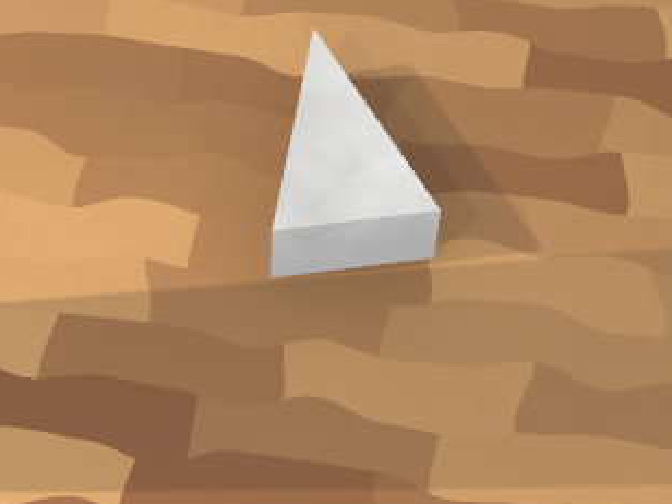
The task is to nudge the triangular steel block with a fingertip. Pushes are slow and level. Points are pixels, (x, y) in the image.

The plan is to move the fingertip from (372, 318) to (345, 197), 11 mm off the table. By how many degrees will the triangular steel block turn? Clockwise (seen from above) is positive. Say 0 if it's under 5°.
0

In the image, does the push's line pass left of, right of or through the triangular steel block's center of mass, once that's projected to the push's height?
Through it

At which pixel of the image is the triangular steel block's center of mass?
(339, 177)

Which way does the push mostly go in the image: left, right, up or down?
up
